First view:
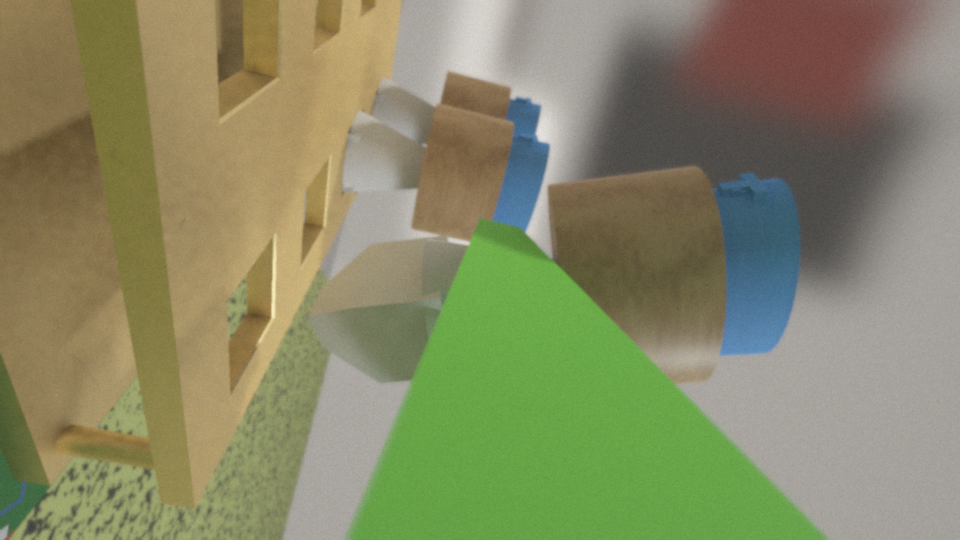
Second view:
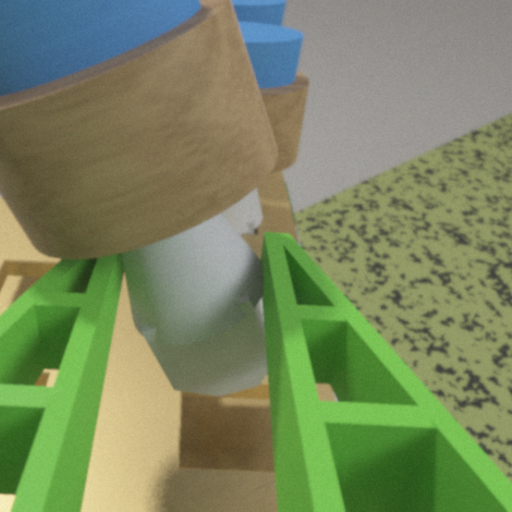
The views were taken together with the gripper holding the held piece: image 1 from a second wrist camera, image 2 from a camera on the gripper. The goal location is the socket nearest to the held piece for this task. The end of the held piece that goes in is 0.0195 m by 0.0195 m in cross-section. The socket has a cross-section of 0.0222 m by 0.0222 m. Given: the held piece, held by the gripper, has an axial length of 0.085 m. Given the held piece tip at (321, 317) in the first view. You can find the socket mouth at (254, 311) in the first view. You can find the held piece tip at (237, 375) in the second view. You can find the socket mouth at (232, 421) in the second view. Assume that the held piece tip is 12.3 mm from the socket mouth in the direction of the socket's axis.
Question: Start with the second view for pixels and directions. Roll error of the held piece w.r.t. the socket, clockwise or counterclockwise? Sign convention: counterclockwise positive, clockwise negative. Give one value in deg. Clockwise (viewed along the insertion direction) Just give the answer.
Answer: +3
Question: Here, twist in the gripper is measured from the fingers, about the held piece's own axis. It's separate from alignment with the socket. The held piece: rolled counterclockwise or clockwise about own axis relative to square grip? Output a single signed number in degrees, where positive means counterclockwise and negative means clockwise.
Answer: +4
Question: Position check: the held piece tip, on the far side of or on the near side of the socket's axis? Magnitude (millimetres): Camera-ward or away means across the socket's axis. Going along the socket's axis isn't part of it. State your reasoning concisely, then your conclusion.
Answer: The second view: tip at (237, 375), socket at (232, 421)
The first view: tip at (321, 317), socket at (254, 311)
Let g be the gap along the axis, d the offset away from the second view's camera, and s the offset to the right in the second view
s ≈ -0.1 mm
In the second view it looks 9.1 mm out along the axis: 0.61 g + 0.8 d = 9.1
In the first view it looks 12.3 mm out along the axis: 0.96 g + 0.22 d + 0.15 s = 12.3
Solving: g = 12.4 mm, d = 1.9 mm
Answer: far side, 1.9 mm
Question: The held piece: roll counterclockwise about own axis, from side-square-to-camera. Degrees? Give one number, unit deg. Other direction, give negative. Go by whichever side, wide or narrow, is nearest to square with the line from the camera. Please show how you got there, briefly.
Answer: Across its tip, its midline runs from (218, 380) to (256, 370)
Square to the camera, that would run from (219, 384) to (255, 366)
So it's rolled about 14° clockwise
Answer: -14
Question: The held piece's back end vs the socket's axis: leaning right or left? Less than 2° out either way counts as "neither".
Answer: left
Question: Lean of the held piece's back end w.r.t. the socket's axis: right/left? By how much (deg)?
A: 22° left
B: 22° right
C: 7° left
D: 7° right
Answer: A
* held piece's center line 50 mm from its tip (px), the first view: (573, 291)
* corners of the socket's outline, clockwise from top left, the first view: (275, 234), (273, 317), (231, 393), (227, 302)
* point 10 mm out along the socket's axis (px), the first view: (306, 321)
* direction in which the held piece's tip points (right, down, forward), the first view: [-0.99, 0.11, 0.11]
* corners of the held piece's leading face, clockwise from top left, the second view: (217, 365), (253, 355), (258, 385), (220, 396)
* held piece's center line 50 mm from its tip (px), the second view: (144, 176)
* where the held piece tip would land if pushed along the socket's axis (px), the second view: (232, 413)
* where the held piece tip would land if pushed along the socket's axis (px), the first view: (258, 305)
